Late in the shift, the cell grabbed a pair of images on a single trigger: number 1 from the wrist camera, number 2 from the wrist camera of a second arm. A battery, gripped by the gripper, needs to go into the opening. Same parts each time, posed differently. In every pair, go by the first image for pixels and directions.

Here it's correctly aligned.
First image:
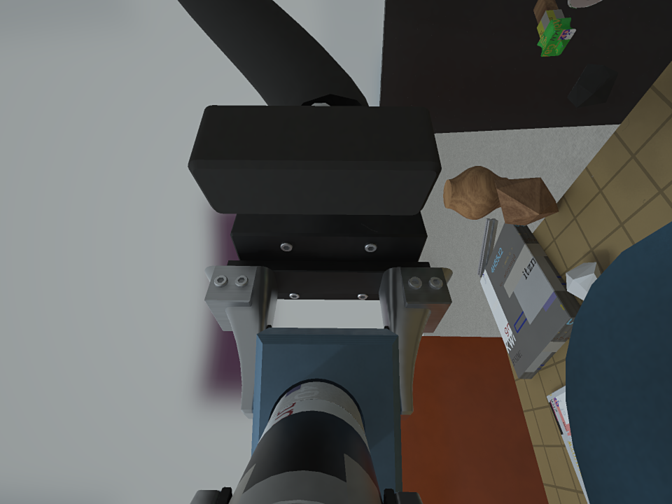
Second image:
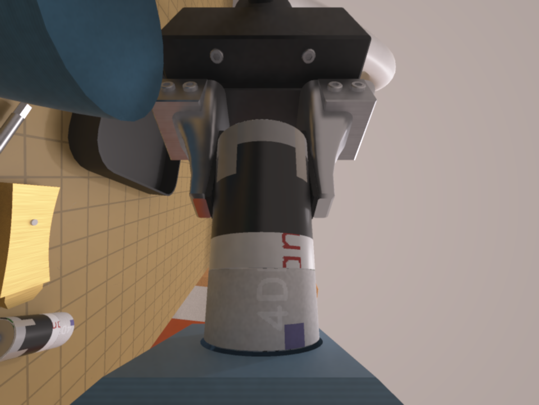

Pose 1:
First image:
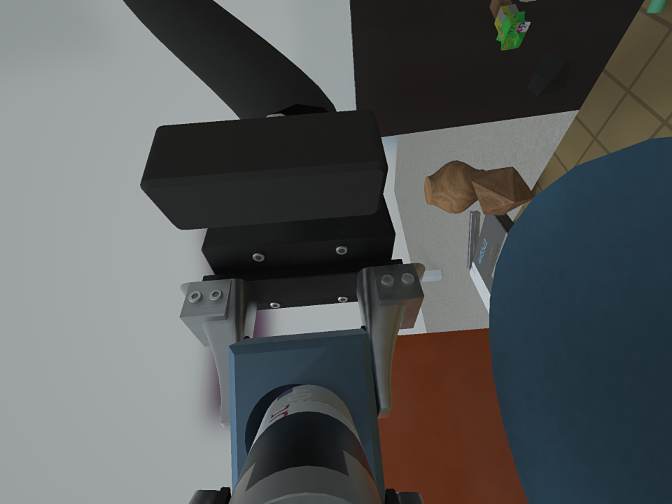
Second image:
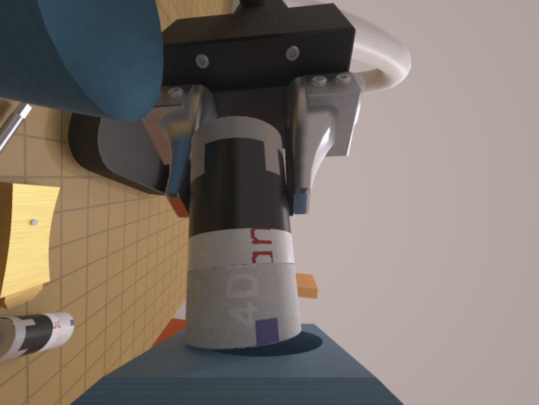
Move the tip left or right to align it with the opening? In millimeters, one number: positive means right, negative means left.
-3.6
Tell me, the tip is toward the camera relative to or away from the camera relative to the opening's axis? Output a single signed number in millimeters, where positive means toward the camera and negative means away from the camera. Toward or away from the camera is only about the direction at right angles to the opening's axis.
1.7
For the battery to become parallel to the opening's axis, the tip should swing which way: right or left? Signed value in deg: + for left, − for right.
-4
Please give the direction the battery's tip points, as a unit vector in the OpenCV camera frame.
[-0.06, 0.18, 0.98]

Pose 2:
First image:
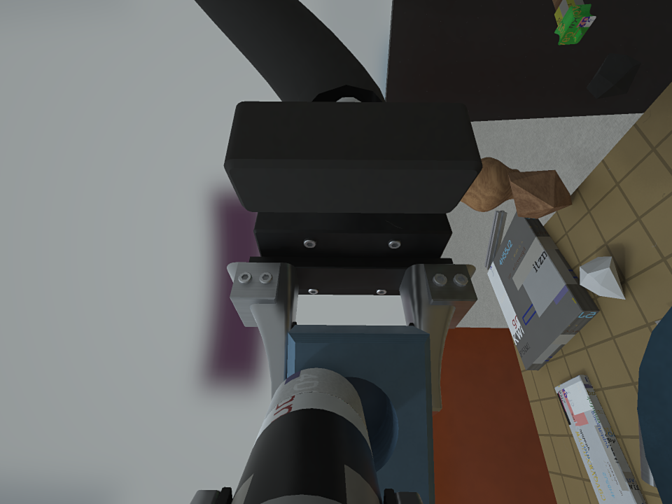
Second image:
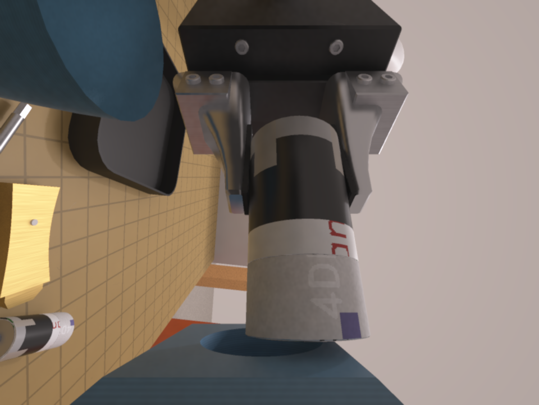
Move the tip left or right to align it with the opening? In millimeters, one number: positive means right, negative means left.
9.4
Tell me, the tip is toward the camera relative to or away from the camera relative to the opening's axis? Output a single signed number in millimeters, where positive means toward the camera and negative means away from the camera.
4.4
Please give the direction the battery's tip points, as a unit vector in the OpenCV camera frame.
[0.00, 0.01, 1.00]

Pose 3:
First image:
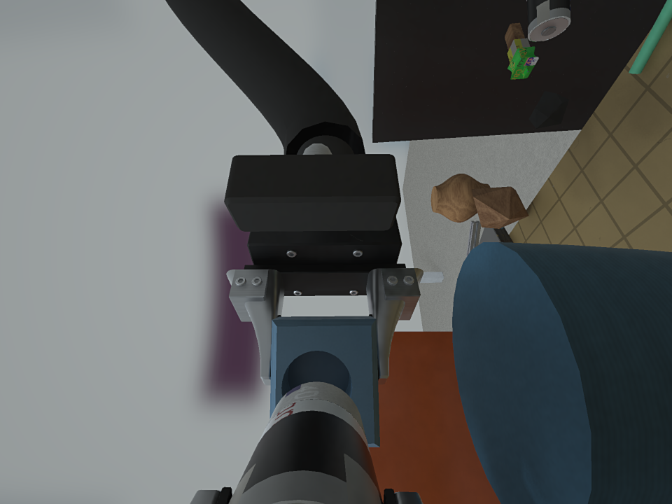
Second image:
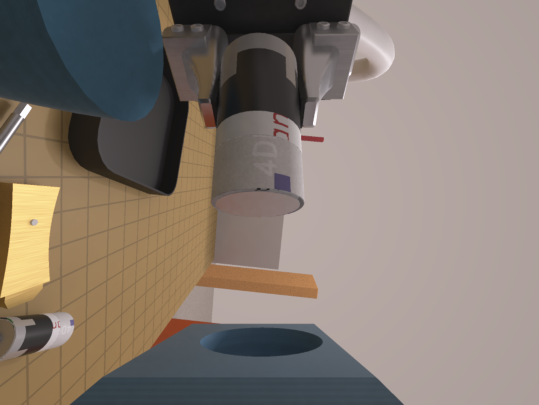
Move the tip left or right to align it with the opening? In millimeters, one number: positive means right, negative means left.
-1.5
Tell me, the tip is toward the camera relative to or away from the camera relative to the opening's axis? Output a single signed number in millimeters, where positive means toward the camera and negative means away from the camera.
-1.9
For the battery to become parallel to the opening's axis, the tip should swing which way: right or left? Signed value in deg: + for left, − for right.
0
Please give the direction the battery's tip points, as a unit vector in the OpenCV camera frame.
[0.00, 0.15, 0.99]

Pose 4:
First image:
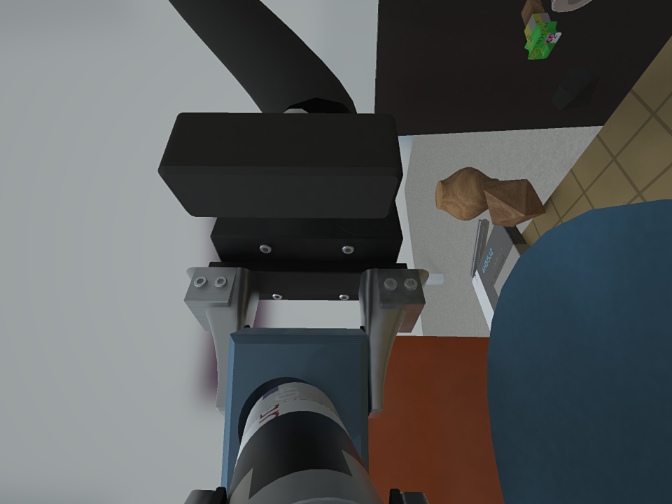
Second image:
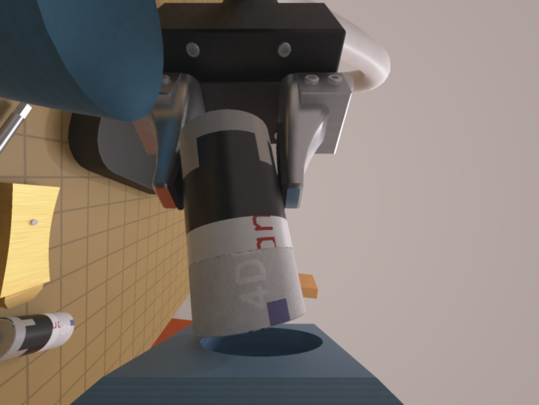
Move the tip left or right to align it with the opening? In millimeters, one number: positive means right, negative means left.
-2.3
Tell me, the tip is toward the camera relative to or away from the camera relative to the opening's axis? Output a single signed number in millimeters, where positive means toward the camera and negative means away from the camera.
1.0
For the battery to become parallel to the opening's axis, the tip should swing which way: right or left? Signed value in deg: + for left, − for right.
-9
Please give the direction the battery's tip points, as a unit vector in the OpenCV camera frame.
[-0.17, 0.15, 0.97]

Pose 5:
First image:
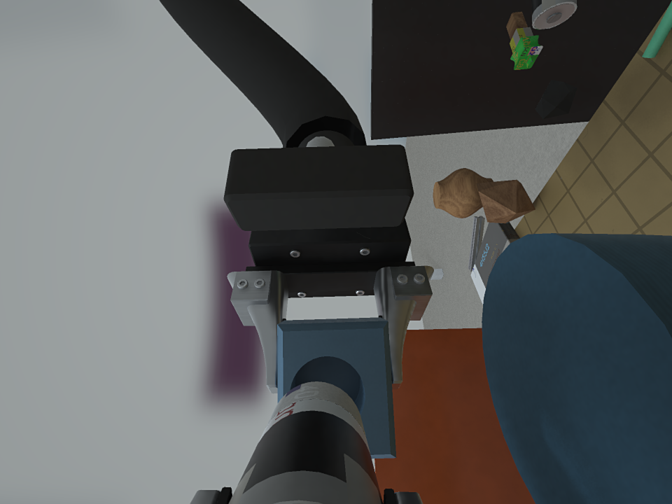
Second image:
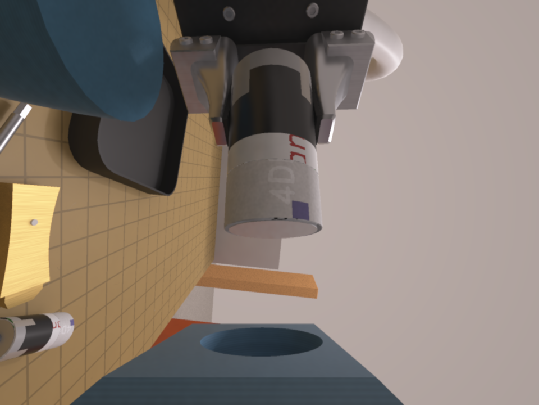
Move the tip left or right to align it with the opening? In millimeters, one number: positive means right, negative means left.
2.8
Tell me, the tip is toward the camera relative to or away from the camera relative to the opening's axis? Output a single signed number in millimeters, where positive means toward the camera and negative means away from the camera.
-1.4
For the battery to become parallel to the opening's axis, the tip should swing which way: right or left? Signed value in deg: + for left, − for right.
0
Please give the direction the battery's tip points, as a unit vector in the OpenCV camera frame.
[0.00, 0.15, 0.99]
